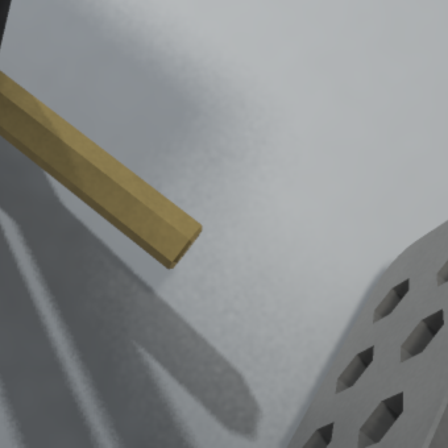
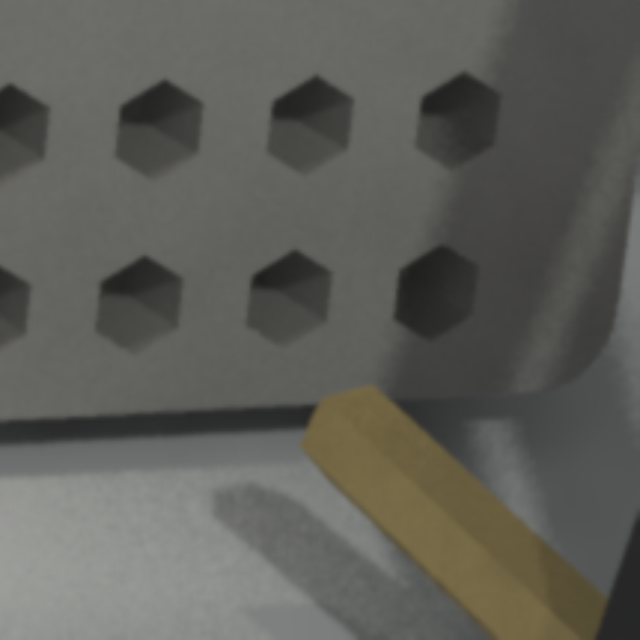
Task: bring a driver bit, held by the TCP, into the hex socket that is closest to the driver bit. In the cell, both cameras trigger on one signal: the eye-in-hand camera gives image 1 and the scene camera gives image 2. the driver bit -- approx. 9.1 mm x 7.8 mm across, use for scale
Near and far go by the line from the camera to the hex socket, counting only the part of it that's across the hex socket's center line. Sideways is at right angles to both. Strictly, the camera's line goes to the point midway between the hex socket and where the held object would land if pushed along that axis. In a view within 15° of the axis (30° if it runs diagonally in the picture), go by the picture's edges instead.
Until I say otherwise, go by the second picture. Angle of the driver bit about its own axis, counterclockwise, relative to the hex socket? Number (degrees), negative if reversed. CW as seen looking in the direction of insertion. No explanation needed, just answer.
-16

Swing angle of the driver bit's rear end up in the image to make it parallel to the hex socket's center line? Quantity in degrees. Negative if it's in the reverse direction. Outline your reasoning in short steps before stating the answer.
Tip at [345, 428]
30 mm back along its center line: [540, 611]
If it were straight, that would be at [556, 573]
The difference has a component of 40.9 px down in the image
At about 13.06 px/mm, that's 40.9 / 13.06 = 3.1 mm
Its rear end leans asin(3.1 / 30) = 6° that way, so its tip points up in the image
Final answer: 6

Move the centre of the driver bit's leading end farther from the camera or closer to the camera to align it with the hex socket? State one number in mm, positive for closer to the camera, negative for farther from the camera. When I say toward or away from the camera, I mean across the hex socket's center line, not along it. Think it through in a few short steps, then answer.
The second picture: tip at [345, 428], hex socket at [139, 305]
The first picture: tip at [187, 249], hex socket at [354, 369]
Let g be the gap along the axis, d the offset away from the second picture's camera, and s the offset downward in the second picture
s ≈ -1.3 mm
In the second picture it looks 19.3 mm out along the axis: 0.58 g + 0.82 d = 19.3
In the first picture it looks 28.6 mm out along the axis: 0.96 g - 0.01 d + 0.27 s = 28.6
Solving: g = 30.2 mm, d = 2.2 mm
Final answer: 2.2
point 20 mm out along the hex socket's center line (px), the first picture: [247, 280]
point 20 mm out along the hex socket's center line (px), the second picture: [254, 385]
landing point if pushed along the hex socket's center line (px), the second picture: [165, 305]
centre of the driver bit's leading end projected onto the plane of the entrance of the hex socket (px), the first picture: [347, 383]

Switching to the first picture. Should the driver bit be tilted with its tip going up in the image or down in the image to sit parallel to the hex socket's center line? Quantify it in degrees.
down, 2°
